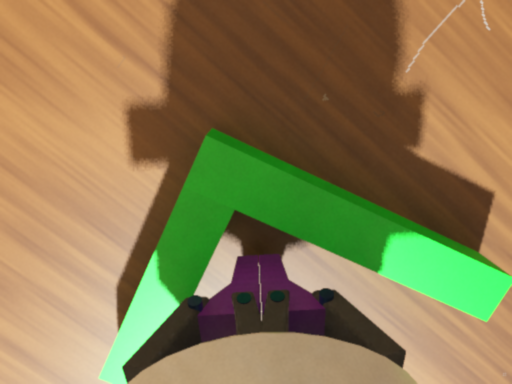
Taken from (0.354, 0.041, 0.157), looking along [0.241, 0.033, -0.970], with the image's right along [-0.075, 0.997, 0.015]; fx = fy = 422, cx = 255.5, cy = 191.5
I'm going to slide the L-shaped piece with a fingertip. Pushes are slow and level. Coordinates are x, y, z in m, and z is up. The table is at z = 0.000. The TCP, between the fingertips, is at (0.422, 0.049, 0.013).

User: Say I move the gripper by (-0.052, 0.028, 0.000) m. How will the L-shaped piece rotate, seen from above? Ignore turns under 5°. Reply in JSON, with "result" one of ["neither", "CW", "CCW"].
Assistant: {"result": "neither"}

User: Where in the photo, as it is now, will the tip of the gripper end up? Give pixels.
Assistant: (352, 144)

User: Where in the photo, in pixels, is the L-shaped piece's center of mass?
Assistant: (274, 247)

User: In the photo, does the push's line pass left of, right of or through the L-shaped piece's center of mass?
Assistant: Through it
